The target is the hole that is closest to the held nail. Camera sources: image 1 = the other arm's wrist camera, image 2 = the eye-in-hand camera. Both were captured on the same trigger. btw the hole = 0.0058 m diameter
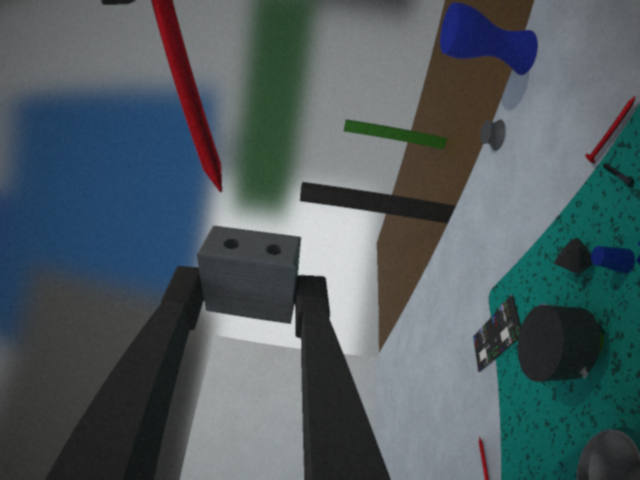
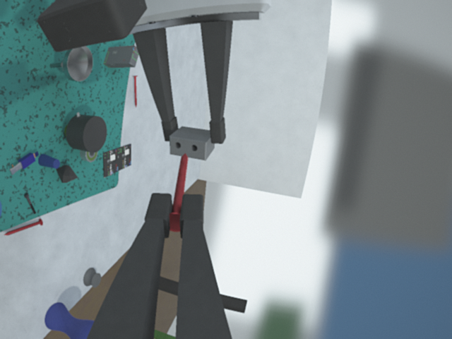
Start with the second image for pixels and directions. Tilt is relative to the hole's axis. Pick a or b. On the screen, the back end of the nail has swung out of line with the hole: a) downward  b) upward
a

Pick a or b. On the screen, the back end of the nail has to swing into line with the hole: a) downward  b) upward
b

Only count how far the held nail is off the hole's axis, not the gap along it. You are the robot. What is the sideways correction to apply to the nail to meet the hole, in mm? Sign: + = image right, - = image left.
-1.3 mm

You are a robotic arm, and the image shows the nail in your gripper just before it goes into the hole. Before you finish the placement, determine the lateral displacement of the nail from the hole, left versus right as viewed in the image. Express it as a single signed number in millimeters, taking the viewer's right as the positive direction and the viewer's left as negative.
+1.3 mm

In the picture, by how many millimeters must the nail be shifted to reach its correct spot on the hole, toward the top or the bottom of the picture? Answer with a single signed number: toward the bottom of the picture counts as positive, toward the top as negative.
+5.0 mm

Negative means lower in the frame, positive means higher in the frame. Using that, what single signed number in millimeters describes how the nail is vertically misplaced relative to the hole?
+5.0 mm

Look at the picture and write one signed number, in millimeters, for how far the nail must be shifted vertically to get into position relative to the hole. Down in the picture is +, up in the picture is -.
+5.0 mm

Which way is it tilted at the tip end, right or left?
left

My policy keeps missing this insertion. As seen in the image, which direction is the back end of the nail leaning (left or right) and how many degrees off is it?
Right, 17.1 degrees
